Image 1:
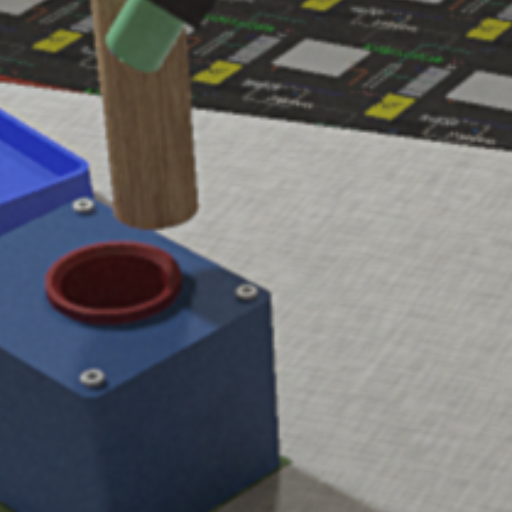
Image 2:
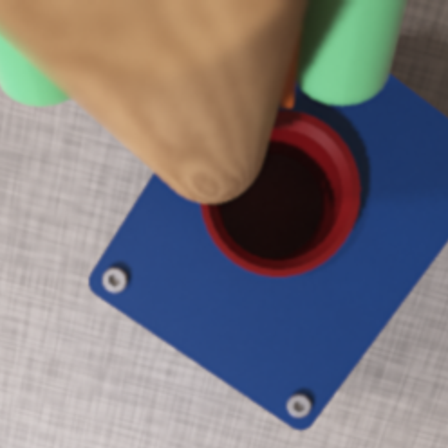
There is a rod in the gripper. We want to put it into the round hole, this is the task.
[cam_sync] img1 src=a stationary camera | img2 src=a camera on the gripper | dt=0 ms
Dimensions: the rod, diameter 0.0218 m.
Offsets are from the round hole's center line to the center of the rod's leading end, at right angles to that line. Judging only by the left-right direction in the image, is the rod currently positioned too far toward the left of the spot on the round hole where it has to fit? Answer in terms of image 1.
No
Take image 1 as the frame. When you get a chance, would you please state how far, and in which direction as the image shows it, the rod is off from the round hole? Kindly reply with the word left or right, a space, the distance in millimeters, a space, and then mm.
right 13 mm
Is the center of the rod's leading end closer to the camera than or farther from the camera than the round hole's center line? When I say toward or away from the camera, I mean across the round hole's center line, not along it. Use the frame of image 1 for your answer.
farther
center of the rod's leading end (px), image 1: (156, 208)
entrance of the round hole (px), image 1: (113, 276)
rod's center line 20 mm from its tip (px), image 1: (150, 139)
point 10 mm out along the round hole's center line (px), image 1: (109, 243)
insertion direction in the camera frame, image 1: [-0.02, 0.81, 0.59]
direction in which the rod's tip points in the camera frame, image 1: [-0.02, 0.81, 0.59]
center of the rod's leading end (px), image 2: (209, 145)
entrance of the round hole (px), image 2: (279, 195)
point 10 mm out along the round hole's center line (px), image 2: (282, 192)
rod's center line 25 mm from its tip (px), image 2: (203, 125)
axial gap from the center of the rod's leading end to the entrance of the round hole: 12 mm
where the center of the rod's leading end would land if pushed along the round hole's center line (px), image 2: (211, 153)
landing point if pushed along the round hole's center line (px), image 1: (160, 249)
